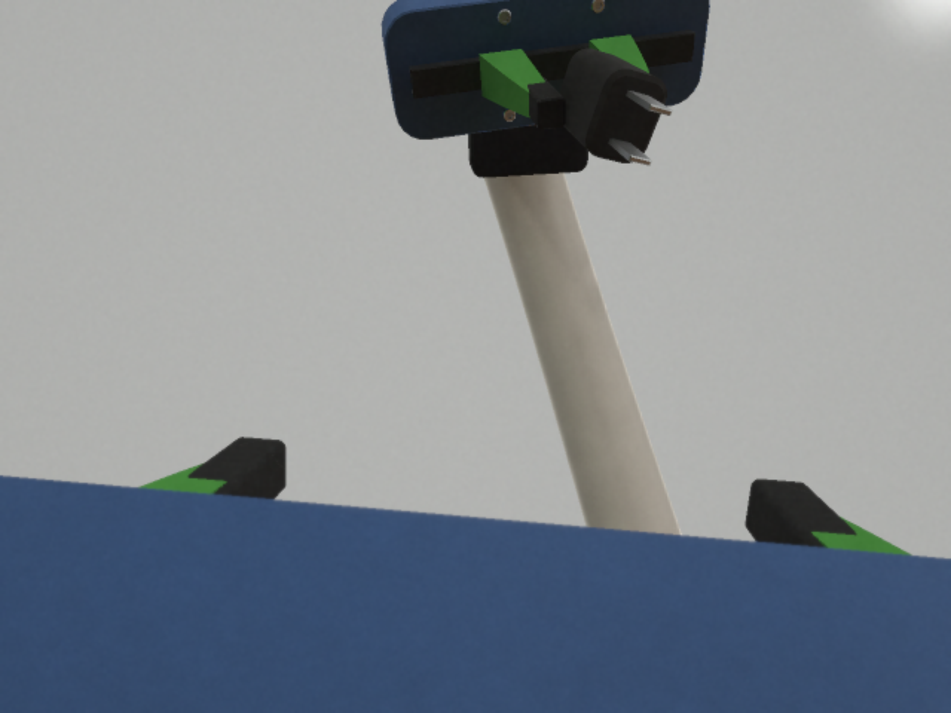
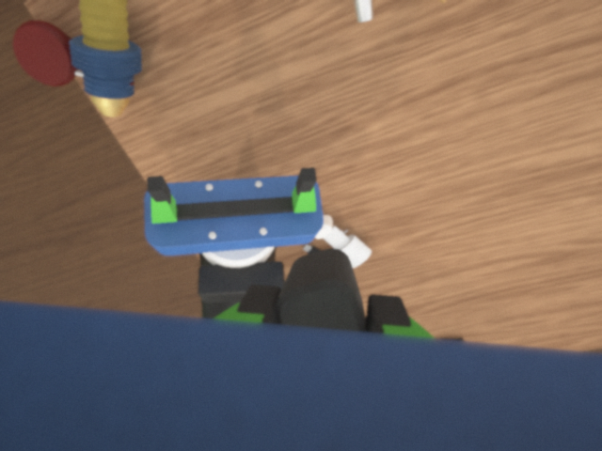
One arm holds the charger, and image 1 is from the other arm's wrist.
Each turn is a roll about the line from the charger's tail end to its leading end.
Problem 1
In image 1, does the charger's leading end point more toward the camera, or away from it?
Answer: toward

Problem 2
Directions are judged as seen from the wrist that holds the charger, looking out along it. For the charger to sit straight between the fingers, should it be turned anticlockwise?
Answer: no

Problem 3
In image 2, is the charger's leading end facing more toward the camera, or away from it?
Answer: away

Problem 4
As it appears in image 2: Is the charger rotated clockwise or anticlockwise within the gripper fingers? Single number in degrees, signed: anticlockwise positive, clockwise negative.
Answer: 20.6
